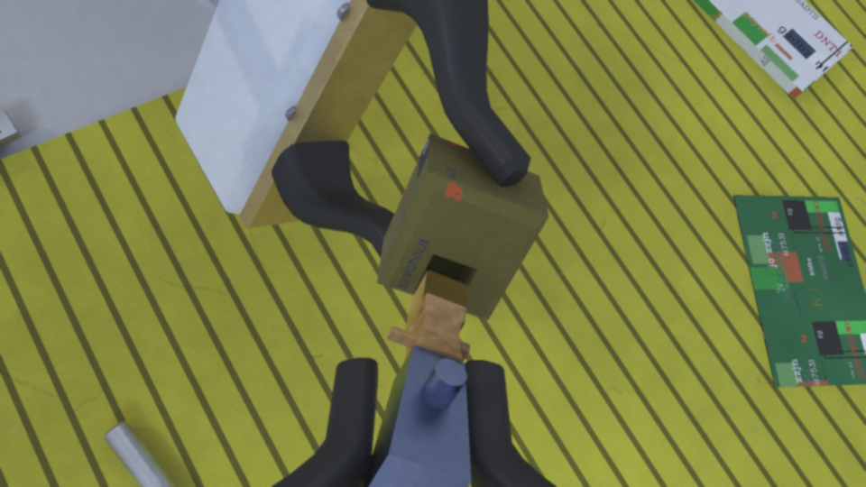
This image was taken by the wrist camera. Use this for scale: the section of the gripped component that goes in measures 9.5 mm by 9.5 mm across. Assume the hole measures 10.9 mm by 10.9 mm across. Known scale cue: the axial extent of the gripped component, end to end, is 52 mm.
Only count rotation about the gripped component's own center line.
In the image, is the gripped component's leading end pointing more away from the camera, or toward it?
away

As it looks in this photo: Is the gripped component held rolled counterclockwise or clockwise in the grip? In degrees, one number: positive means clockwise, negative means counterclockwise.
+21
